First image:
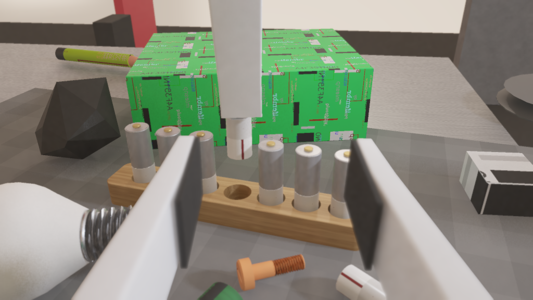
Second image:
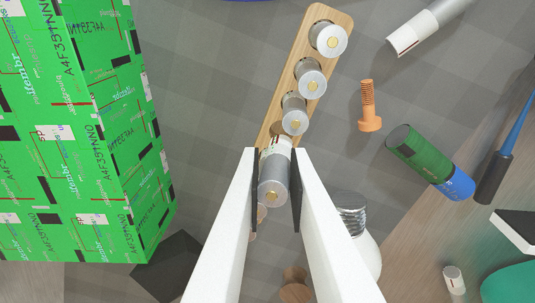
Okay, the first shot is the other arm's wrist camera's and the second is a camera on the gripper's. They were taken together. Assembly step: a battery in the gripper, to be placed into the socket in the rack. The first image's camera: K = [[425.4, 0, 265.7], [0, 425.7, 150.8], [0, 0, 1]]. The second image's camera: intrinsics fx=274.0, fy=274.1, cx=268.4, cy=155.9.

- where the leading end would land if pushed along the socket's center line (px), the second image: (281, 128)
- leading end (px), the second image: (281, 145)
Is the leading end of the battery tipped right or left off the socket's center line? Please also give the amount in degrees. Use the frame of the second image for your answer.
right, 3.7°
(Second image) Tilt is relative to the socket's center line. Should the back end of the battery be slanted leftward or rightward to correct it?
It should be slanted rightward.
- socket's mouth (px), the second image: (281, 132)
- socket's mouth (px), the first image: (237, 191)
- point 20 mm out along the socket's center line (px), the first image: (236, 163)
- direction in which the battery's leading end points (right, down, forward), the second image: [0.12, -0.46, 0.88]
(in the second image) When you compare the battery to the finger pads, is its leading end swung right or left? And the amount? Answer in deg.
right, 7.2°
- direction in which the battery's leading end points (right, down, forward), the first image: [0.00, 0.91, 0.41]
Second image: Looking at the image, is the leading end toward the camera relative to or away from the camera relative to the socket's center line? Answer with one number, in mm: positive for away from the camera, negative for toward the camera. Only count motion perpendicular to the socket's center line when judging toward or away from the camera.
-2.3
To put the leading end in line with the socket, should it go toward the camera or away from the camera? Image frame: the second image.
away
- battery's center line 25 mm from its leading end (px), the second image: (277, 166)
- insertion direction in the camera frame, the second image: [0.05, -0.47, 0.88]
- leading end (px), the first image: (239, 155)
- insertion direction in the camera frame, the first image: [0.01, 0.88, 0.47]
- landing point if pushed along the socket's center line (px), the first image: (241, 191)
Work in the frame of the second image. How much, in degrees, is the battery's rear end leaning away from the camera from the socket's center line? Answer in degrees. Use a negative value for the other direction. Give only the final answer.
-0.5
